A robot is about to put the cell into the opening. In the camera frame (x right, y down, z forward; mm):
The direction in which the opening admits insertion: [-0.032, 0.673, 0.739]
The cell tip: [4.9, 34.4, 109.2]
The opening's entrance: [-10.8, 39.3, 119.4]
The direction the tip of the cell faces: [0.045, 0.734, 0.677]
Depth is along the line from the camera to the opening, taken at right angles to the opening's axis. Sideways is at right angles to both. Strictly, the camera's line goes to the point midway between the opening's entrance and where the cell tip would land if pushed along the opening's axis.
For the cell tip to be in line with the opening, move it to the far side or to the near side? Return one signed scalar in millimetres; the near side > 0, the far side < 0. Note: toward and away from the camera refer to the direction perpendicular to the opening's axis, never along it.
-3.0

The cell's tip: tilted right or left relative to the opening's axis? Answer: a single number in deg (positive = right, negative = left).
5

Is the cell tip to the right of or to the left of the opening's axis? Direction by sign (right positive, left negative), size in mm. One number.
15.4

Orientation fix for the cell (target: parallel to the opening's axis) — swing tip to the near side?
no
